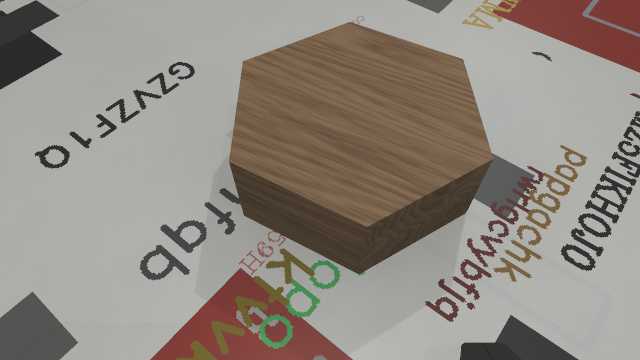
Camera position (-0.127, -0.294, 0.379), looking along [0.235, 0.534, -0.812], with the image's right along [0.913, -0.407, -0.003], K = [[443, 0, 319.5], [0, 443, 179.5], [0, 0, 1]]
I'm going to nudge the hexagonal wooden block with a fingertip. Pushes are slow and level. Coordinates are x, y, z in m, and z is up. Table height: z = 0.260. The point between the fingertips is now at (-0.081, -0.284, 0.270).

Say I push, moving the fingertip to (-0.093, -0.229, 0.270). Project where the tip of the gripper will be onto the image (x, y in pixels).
(336, 193)

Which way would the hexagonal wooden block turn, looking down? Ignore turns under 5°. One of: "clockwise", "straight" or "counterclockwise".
clockwise
